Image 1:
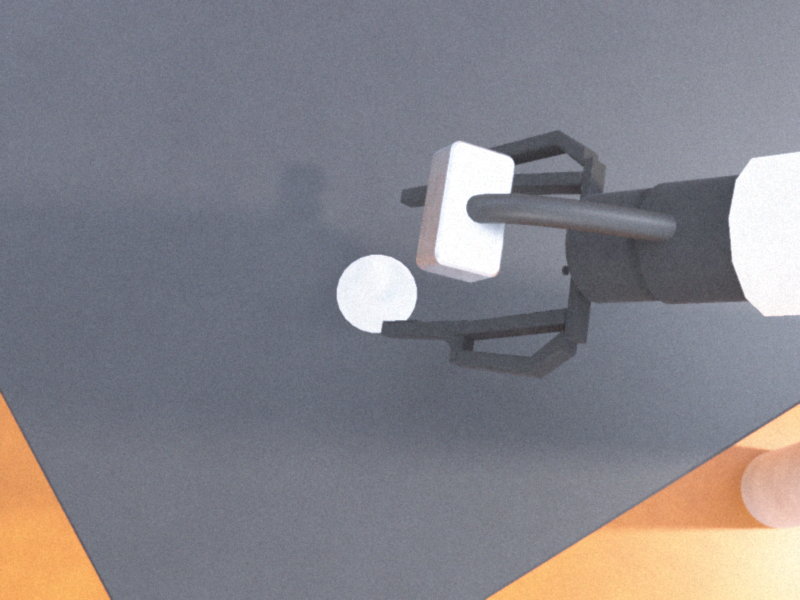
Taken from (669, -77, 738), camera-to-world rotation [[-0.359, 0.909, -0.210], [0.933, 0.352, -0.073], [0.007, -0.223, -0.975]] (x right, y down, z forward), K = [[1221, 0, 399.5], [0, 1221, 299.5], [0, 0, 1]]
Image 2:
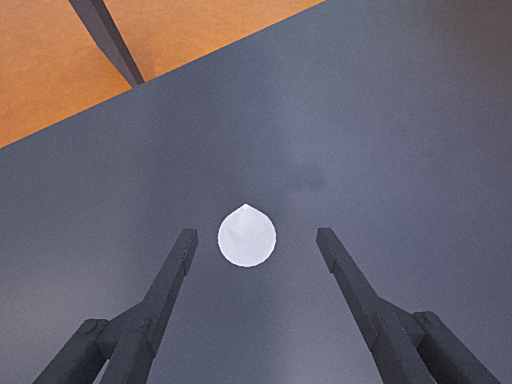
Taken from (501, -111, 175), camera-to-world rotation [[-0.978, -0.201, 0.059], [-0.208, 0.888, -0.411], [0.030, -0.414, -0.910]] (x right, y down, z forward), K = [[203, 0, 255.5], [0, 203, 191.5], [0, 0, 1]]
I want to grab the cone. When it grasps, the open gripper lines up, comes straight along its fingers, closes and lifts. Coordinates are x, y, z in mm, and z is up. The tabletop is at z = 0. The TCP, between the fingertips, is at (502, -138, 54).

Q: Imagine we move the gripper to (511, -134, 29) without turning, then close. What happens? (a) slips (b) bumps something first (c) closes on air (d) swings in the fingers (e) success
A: a
